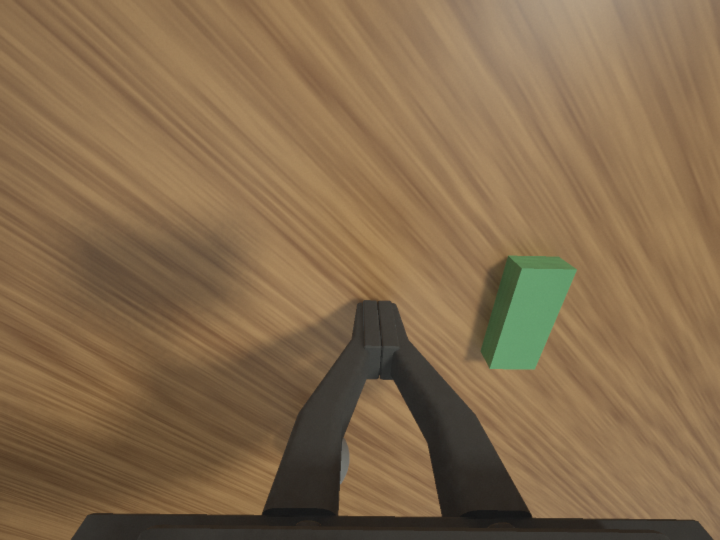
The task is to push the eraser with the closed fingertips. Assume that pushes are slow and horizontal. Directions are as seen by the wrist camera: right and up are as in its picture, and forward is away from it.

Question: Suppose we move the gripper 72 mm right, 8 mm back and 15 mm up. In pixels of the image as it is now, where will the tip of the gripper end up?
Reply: (547, 282)

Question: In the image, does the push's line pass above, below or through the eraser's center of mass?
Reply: Above it

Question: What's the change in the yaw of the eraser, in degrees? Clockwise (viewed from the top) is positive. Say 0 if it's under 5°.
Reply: 42

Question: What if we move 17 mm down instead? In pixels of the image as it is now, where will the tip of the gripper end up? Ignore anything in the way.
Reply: (376, 353)

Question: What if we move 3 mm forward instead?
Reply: (375, 314)
